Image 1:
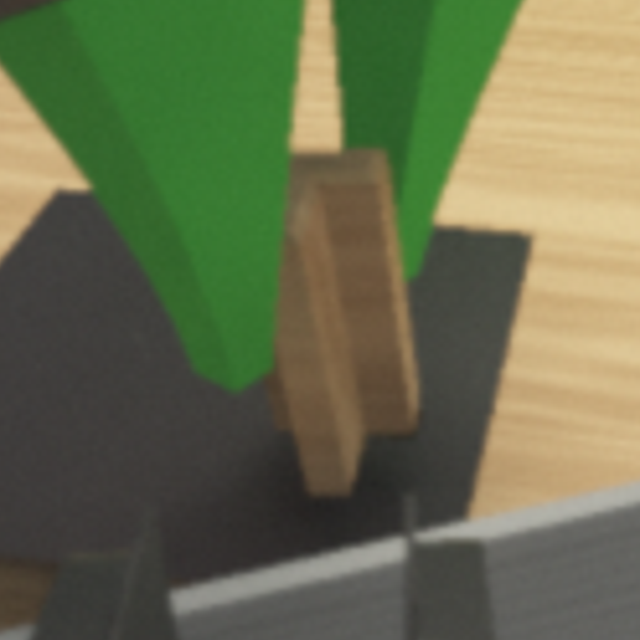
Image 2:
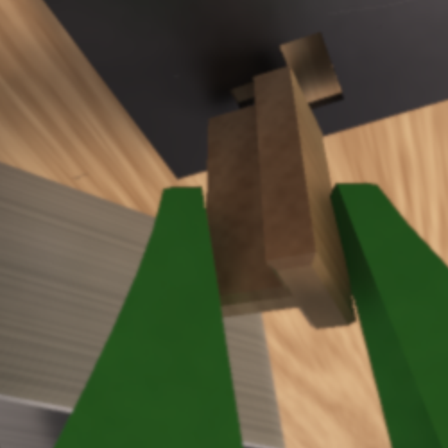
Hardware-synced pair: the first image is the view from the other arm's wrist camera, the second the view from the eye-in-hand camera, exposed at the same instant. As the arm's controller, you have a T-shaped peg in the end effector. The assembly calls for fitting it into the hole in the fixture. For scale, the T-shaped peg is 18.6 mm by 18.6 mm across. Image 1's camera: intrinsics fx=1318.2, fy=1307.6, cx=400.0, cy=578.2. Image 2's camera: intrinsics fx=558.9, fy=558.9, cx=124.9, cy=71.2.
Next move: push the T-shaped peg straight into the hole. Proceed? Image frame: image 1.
Not yet. Swing the T-shaped peg's tail end 7° to the right and 4° further from the camera, pivoting on its tip. Twist it 3° clockwise, as seen from its tail end. Move the T-shaped peg 6.1 mm further from the camera. Then guide it straight in.
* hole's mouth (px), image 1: (342, 442)
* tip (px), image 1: (342, 450)
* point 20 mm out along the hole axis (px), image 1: (337, 318)
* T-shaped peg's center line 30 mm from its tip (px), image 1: (304, 260)
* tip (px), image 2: (258, 111)
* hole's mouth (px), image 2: (282, 84)
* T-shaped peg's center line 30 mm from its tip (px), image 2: (267, 247)
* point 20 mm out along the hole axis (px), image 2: (307, 167)
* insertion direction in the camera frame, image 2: [0.00, -0.68, 0.73]
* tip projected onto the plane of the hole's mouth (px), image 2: (255, 98)
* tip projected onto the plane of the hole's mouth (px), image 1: (342, 470)
